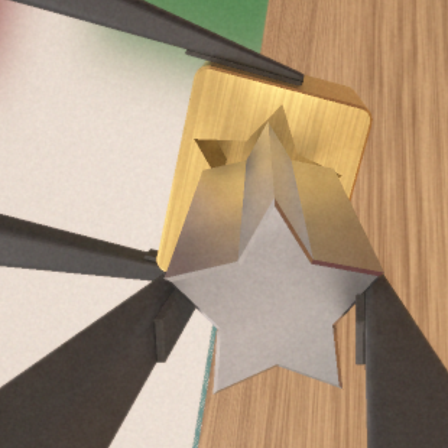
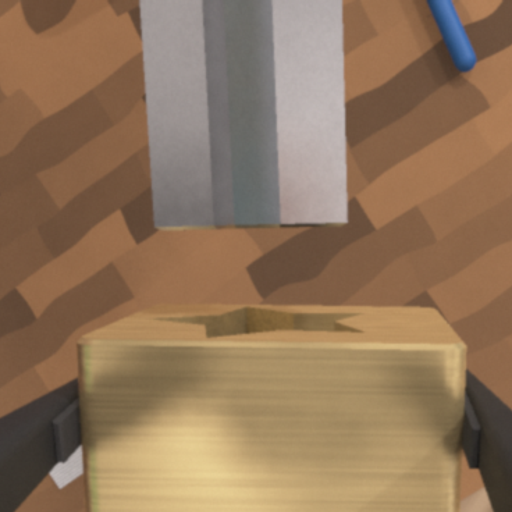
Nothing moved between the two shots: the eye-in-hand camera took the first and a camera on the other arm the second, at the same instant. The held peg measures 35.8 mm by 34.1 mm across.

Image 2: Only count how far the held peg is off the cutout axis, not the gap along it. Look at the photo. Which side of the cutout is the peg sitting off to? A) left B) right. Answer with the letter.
A
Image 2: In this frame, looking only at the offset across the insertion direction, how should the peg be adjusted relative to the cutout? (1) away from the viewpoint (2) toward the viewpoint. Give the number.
2
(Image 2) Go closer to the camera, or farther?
Closer.
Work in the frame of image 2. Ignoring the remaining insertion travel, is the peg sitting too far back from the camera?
Yes.
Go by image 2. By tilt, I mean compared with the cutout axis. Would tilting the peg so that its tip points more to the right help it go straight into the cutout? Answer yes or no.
no
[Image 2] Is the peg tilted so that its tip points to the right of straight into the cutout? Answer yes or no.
yes
